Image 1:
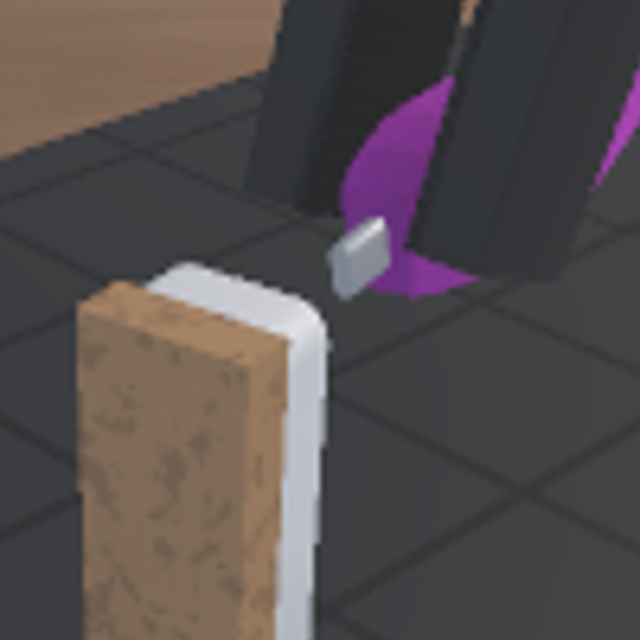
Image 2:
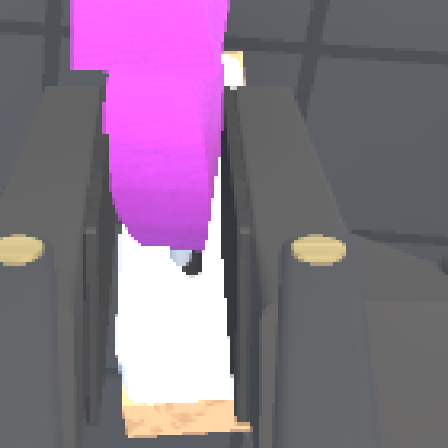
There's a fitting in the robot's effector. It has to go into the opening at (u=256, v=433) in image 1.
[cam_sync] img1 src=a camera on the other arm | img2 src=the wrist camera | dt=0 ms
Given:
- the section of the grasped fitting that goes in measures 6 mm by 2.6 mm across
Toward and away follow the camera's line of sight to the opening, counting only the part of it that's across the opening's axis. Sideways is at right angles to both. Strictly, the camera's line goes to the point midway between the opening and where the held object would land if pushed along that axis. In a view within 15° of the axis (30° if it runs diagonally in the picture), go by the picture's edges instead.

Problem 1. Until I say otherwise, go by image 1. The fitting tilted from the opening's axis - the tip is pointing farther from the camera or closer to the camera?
farther
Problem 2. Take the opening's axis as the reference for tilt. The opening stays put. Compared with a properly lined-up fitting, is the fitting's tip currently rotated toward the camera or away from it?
The tip is rotated 5.2° away from the camera.
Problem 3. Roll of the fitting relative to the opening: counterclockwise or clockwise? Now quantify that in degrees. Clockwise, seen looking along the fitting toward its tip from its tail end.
8.4° clockwise
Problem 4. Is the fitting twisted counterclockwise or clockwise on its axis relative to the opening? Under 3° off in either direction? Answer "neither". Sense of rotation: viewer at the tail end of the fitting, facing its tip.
clockwise
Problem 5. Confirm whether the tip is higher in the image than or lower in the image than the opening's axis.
higher
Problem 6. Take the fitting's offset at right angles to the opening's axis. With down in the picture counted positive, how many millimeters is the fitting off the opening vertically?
-8.0 mm
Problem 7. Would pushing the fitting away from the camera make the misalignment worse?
No
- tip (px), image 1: [341, 272]
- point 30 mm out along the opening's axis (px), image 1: [401, 321]
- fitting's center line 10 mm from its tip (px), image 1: [392, 231]
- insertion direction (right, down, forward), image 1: [-0.54, 0.52, -0.66]
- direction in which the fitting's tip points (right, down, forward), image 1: [-0.57, 0.58, -0.59]
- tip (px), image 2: [182, 247]
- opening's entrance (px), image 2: [192, 260]
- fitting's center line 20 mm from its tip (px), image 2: [169, 142]
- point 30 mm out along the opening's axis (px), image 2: [169, 99]
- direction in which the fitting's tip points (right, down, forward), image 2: [0.08, 0.76, 0.65]
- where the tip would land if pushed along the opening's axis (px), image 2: [194, 327]
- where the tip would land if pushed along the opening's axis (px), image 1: [260, 329]
